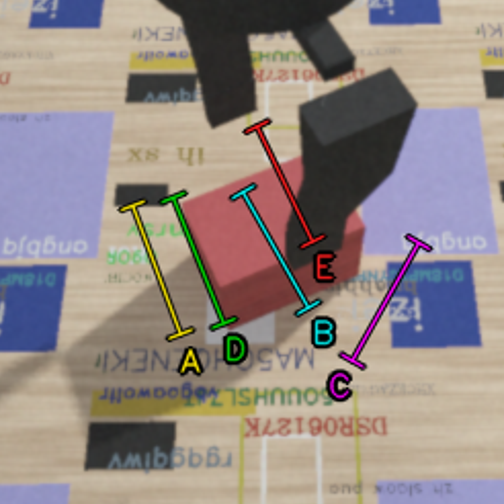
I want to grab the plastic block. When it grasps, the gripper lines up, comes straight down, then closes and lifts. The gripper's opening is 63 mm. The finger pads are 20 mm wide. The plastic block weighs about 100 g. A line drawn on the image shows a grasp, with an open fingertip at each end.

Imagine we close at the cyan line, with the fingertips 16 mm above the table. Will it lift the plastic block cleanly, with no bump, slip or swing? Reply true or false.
true
